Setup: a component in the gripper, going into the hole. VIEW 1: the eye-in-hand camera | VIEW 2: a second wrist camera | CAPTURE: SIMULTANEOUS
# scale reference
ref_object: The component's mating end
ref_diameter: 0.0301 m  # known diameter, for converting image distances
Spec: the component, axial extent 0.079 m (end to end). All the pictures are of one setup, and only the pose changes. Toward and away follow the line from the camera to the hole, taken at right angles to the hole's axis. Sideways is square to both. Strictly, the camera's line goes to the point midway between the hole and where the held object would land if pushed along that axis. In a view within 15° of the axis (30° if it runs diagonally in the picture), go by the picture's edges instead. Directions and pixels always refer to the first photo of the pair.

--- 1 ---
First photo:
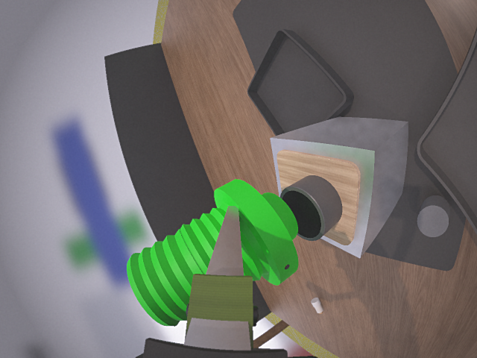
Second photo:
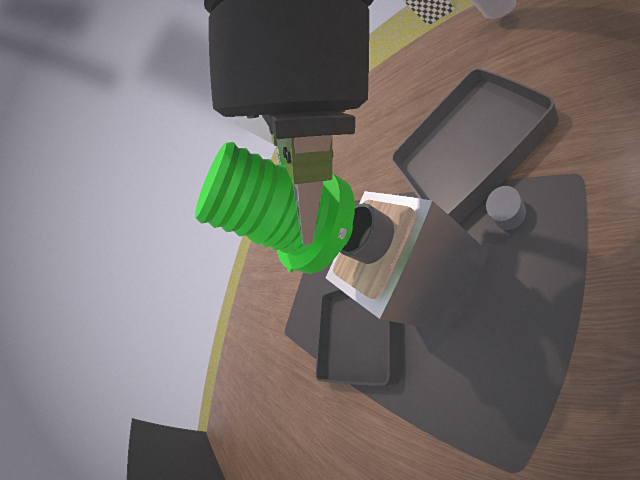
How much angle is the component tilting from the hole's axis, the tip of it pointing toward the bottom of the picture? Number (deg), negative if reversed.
-2
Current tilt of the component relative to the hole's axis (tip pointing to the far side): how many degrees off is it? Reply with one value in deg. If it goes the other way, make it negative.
-6
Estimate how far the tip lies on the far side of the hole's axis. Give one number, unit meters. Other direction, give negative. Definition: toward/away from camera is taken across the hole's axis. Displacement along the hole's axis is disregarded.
+0.003
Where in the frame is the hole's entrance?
[299, 215]
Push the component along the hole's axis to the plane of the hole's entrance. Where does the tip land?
[291, 207]

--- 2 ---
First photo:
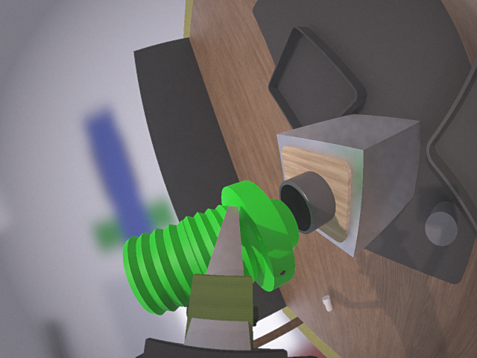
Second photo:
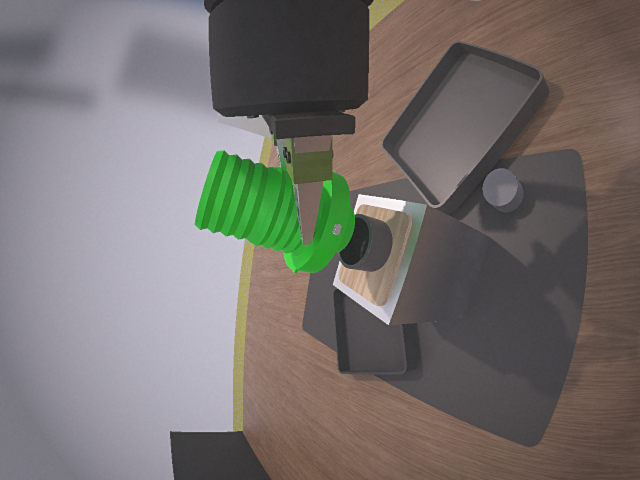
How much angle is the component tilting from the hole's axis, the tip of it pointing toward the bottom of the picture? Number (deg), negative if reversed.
+1
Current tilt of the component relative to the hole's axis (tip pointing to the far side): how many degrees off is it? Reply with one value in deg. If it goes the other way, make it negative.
+4
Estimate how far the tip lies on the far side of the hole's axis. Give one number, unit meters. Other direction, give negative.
-0.003
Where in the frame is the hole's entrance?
[294, 208]
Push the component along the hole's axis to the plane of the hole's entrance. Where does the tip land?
[300, 214]

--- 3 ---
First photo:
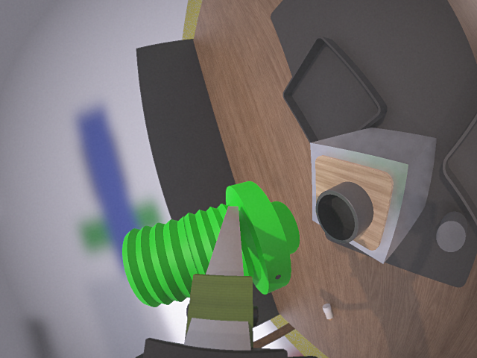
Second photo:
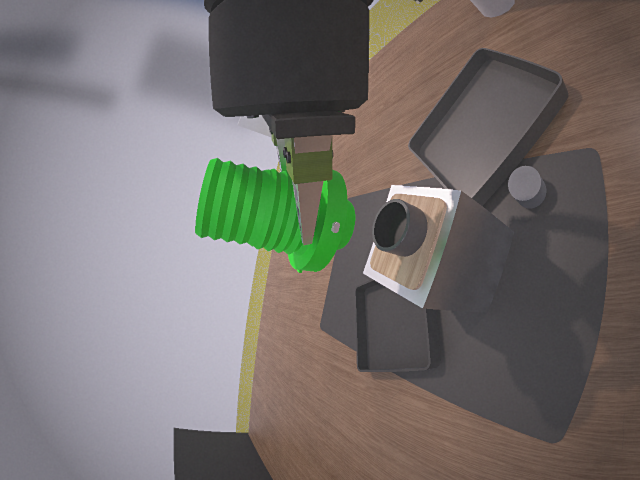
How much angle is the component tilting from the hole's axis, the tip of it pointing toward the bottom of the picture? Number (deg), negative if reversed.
+5
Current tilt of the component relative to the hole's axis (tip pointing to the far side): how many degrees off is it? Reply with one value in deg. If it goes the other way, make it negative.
-2
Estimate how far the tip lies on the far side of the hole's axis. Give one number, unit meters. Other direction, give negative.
+0.004
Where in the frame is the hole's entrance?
[334, 218]
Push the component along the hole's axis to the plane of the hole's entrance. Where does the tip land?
[324, 206]

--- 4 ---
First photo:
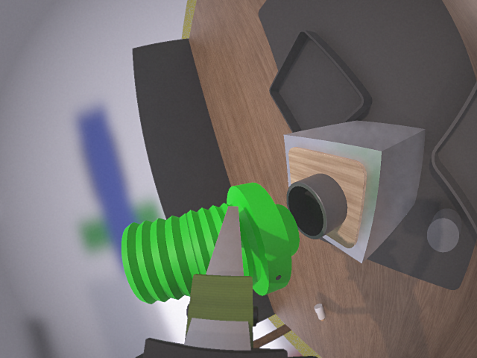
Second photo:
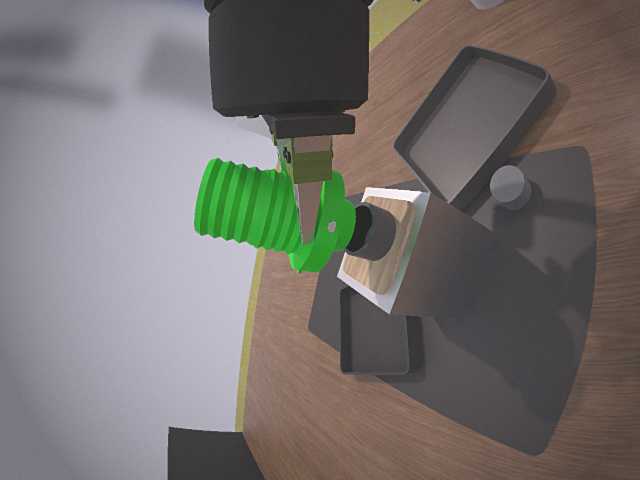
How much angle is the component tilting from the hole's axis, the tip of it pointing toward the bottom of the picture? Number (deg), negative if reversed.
+8
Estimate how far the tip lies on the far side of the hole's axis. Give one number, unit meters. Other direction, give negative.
+0.005
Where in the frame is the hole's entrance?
[304, 211]
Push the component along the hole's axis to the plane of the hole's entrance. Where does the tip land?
[303, 220]
